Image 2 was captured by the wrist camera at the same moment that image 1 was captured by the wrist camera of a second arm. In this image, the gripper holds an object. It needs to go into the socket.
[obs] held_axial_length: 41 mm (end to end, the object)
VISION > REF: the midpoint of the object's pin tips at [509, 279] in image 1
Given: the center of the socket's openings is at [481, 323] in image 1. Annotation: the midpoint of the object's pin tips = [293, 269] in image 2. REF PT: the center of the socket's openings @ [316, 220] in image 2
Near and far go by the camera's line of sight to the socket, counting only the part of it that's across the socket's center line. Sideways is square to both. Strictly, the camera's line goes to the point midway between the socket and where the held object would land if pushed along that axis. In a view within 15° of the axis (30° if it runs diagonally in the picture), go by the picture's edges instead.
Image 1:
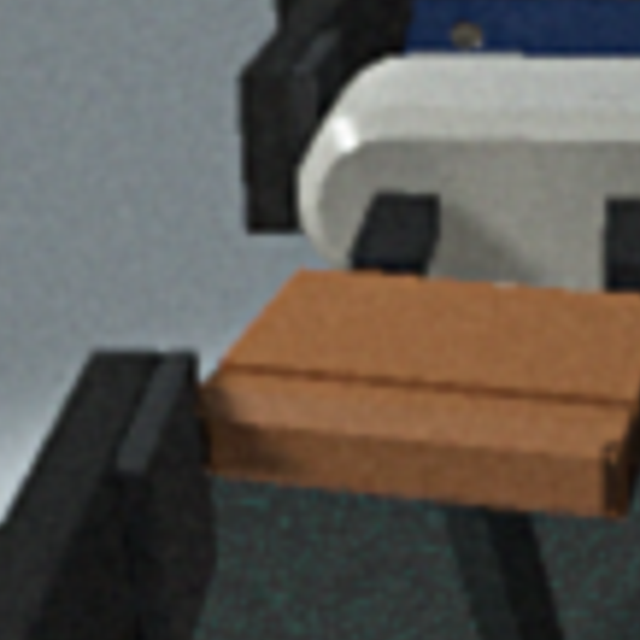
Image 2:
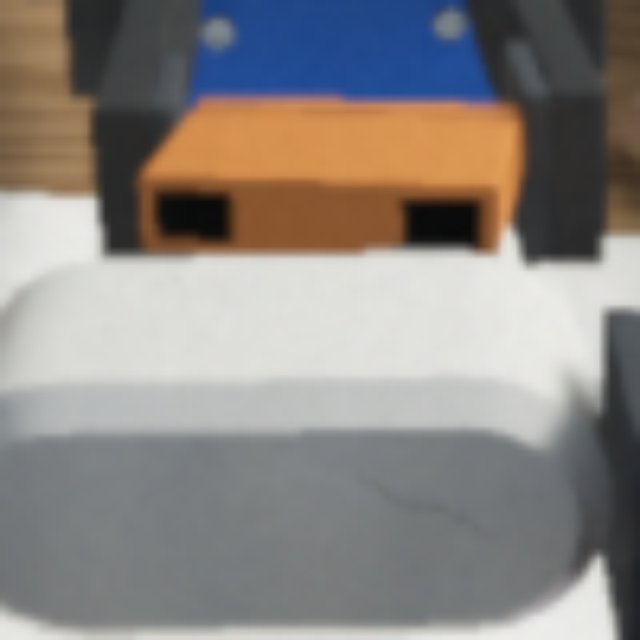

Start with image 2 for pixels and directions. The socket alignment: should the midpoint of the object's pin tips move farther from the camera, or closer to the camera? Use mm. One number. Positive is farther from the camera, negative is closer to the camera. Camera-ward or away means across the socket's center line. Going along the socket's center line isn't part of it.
0
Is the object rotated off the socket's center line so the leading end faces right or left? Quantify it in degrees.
8 deg left
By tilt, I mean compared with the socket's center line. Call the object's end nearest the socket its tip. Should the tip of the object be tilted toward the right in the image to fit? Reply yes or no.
yes
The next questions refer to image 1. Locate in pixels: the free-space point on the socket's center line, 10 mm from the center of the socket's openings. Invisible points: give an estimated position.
[508, 276]
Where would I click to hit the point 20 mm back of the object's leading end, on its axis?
[525, 202]
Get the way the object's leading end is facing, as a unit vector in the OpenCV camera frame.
[-0.05, 0.38, -0.92]
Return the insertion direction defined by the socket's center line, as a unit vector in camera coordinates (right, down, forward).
[-0.20, 0.39, -0.90]
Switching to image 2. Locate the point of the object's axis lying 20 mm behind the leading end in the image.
[280, 381]
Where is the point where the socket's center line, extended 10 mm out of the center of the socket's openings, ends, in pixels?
[294, 264]
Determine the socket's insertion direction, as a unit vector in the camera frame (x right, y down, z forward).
[0.12, -0.38, 0.92]
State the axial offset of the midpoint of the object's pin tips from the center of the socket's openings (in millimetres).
10
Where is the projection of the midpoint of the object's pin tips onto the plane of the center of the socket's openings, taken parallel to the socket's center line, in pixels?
[316, 223]
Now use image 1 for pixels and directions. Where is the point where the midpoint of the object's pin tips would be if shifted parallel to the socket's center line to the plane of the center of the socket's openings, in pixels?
[481, 327]
